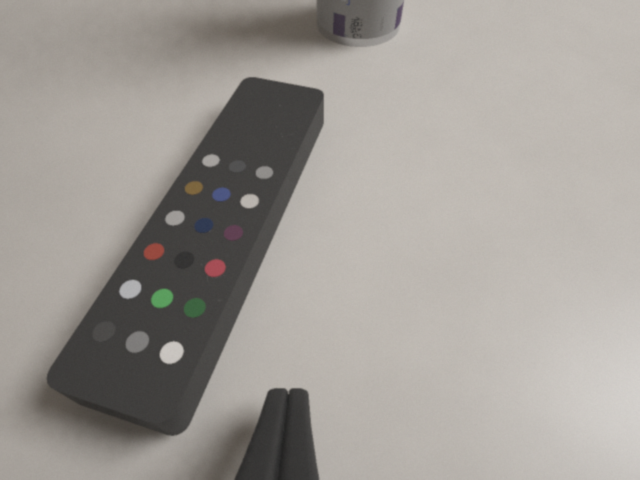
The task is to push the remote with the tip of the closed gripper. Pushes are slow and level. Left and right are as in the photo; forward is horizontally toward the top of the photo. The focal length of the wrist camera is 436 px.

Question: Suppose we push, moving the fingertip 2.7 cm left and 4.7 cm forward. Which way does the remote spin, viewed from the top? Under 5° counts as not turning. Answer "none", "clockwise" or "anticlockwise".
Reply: clockwise
